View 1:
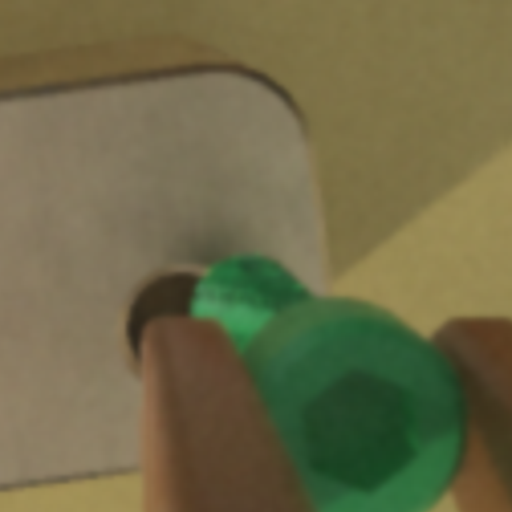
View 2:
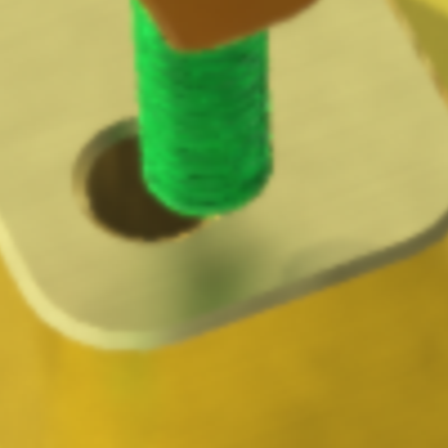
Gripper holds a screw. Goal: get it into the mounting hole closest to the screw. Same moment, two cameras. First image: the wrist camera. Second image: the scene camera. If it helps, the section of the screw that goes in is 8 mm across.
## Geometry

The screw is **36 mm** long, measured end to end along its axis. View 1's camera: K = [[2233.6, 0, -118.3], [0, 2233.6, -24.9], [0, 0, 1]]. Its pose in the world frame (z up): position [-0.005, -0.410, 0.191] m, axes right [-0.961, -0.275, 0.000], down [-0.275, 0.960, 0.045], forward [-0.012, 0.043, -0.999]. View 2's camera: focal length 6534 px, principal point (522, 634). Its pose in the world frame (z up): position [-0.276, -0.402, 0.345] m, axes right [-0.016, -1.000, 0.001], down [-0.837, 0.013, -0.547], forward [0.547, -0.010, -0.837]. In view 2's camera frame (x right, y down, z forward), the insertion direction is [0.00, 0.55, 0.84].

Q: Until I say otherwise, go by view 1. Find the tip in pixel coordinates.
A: (246, 307)
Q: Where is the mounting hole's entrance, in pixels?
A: (183, 329)
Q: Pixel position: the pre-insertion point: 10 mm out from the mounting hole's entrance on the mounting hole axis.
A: (203, 359)
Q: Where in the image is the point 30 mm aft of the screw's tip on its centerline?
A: (339, 406)
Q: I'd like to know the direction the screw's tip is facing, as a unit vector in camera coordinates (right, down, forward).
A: [-0.02, -0.04, 1.00]
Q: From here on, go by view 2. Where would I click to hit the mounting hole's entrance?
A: (152, 178)
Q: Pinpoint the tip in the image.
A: (208, 166)
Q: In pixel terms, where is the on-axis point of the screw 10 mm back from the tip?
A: (202, 64)
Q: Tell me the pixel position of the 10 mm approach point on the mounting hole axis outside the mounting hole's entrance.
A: (144, 76)
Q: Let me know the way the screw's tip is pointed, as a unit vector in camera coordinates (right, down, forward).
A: [-0.01, 0.53, 0.85]
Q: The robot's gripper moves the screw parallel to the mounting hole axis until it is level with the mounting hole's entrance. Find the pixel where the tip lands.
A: (211, 216)
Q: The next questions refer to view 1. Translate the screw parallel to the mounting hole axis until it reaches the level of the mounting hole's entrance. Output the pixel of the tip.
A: (235, 294)
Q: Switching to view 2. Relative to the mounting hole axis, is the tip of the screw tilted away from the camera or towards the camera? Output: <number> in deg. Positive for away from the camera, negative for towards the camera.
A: 1
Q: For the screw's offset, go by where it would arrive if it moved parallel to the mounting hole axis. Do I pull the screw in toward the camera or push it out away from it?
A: Push it out away from the camera, 3.1 mm.
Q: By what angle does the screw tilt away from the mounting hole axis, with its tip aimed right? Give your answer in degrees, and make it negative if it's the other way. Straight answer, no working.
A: 0
